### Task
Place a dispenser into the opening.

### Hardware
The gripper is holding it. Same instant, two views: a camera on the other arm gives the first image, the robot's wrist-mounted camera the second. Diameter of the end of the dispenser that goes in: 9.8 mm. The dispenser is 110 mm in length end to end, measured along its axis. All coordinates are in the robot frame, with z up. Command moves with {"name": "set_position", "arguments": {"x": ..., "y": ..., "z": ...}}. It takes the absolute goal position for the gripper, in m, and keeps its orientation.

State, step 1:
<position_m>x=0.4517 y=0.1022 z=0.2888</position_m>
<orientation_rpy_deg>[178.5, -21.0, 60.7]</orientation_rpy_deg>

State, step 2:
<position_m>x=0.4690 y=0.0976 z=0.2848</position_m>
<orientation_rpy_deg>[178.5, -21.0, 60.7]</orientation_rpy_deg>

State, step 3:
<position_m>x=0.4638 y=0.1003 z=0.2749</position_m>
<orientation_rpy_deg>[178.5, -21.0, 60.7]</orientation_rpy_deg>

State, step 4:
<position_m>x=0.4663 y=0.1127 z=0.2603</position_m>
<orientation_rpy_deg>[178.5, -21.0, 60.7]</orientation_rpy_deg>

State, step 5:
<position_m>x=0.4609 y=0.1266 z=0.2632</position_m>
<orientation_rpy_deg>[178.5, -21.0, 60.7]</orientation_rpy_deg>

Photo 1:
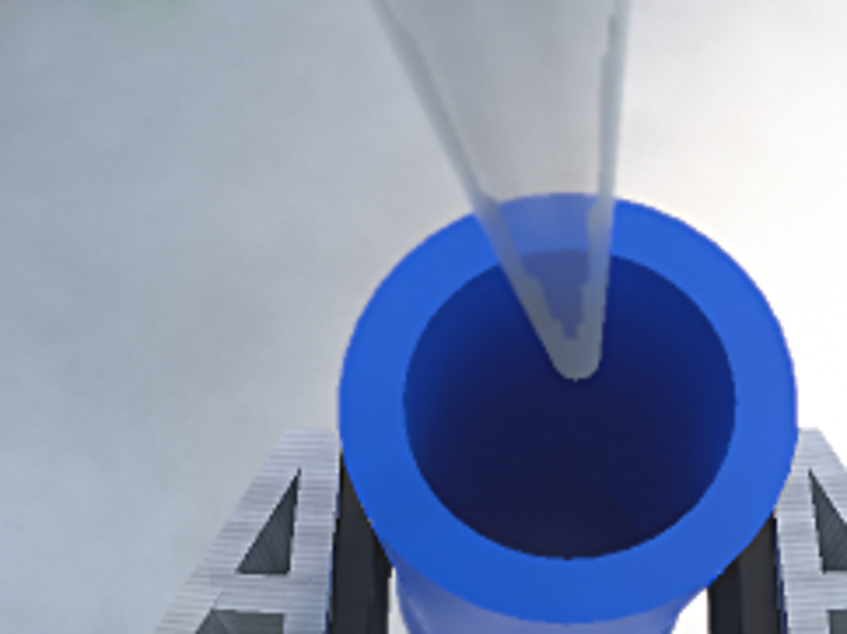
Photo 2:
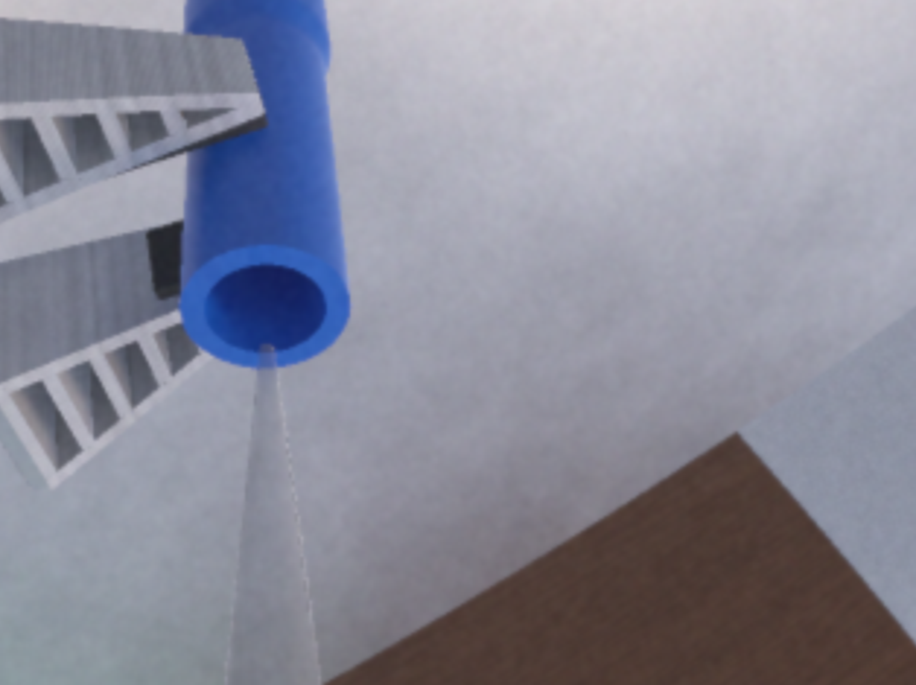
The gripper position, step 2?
x=0.4690 y=0.0976 z=0.2848
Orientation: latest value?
[178.5, -21.0, 60.7]
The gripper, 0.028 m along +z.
{"name": "set_position", "arguments": {"x": 0.4609, "y": 0.1266, "z": 0.2912}}
